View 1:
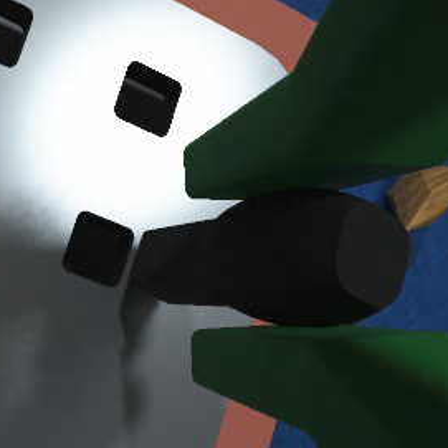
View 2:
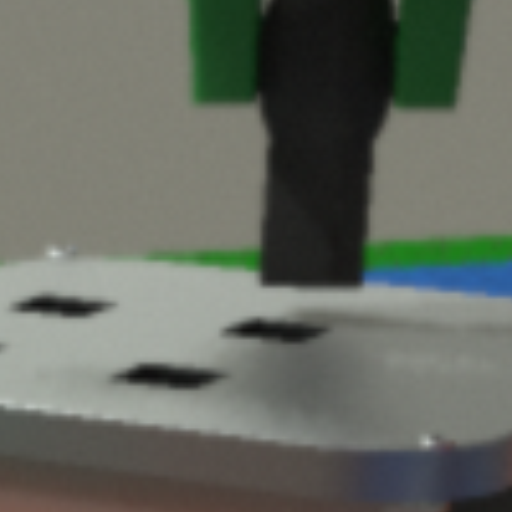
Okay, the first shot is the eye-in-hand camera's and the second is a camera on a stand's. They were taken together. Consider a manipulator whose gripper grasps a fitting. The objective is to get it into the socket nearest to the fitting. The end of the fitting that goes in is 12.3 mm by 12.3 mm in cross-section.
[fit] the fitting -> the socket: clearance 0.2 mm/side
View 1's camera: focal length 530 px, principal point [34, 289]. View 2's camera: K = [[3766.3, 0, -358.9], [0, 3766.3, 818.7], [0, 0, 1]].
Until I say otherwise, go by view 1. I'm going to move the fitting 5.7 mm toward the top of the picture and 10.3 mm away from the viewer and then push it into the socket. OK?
No. That move goes the wrong way. Swing the fitting's tail end 2 degrees toward the top of the picture and 8 degrees toward the viewer, pivoting on its leading end. Move the fitting 5.7 mm toward the top of the picture and 10.3 mm toward the viewer. Then guide it straight in.
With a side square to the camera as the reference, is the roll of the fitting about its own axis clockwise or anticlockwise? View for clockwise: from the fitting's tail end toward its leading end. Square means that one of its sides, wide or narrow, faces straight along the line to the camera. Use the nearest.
Clockwise
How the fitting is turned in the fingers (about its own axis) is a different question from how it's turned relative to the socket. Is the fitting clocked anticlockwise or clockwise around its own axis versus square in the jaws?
Clockwise
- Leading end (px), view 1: [157, 267]
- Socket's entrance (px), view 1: [98, 249]
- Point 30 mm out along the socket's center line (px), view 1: [169, 232]
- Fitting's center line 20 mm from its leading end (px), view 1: [227, 263]
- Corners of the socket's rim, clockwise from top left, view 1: [81, 210], [134, 232], [116, 288], [61, 267]
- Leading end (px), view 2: [310, 287]
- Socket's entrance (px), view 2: [275, 330]
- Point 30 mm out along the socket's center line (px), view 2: [286, 121]
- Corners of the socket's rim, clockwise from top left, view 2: [217, 333], [253, 318], [334, 327], [298, 343]
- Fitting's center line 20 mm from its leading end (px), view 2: [321, 148]
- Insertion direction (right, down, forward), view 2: [0.01, 0.94, 0.33]
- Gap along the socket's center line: 4.3 mm
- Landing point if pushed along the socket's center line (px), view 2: [308, 316]
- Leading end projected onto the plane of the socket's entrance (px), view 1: [148, 268]
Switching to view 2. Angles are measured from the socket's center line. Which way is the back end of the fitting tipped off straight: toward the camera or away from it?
The back end is tipped away from the camera.
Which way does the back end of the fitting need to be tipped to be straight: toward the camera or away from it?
The back end needs to be tipped toward the camera.
